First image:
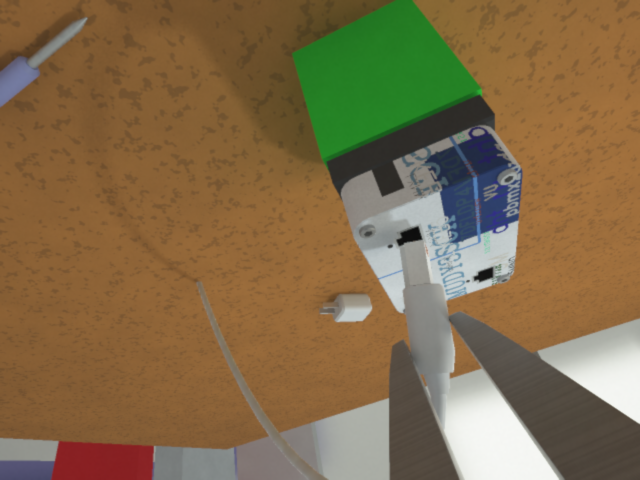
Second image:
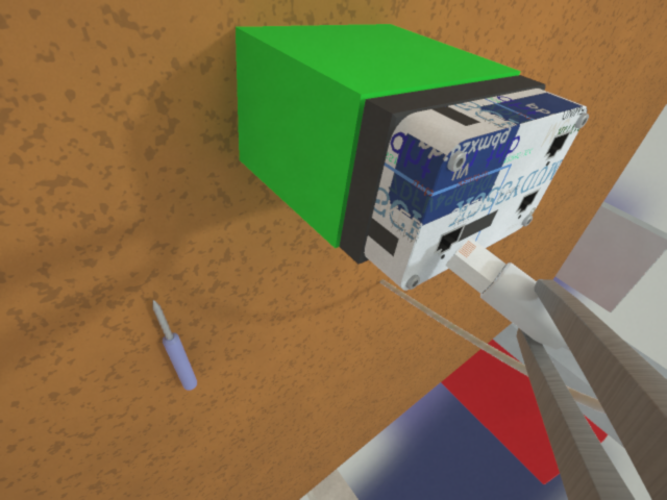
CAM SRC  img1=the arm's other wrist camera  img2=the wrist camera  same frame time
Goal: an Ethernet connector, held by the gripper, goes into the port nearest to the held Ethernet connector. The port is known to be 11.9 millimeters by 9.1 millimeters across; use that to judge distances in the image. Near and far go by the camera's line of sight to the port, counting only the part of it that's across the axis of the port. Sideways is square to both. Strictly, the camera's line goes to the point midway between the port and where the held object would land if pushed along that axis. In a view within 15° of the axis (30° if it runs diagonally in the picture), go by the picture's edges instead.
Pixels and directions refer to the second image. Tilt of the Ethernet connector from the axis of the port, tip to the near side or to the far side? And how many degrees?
18 degrees to the near side
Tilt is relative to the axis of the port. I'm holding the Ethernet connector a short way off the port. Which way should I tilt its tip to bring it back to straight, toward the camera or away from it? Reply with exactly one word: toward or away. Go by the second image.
away
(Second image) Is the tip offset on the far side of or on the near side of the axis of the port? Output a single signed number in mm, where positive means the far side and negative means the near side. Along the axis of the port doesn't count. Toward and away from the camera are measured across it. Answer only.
-2.7
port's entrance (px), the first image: (412, 237)
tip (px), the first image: (416, 245)
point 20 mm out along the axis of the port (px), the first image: (431, 284)
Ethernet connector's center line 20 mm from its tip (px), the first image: (425, 302)
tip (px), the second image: (457, 250)
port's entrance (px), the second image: (449, 238)
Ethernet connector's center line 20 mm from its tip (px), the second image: (507, 289)
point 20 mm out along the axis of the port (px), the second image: (497, 272)
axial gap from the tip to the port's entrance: 5.9 mm
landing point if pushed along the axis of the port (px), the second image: (444, 241)
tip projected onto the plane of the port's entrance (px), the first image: (410, 232)
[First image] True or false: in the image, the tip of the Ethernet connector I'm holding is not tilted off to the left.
True
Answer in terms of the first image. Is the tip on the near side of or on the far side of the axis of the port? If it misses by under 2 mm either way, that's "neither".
near side
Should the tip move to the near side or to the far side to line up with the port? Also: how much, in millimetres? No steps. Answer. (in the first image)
3.3 mm to the far side
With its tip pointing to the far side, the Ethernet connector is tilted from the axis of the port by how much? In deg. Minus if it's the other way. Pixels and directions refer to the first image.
-13
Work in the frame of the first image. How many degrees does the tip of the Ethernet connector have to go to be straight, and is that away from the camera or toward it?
13°, away from the camera
